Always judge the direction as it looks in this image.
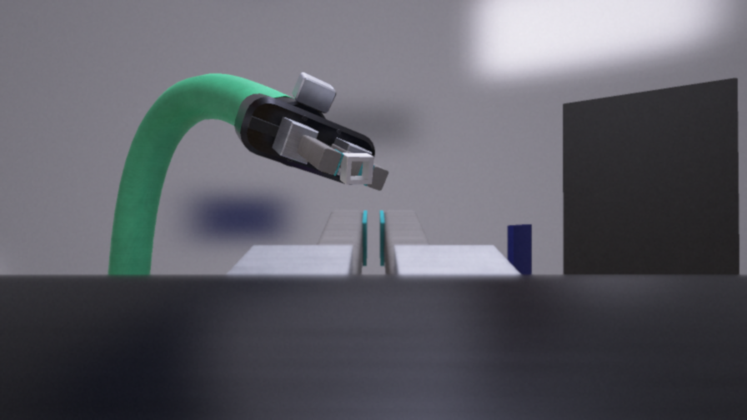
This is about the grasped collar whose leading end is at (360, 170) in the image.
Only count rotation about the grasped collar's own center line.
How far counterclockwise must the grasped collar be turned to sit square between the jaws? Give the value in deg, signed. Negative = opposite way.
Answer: -19
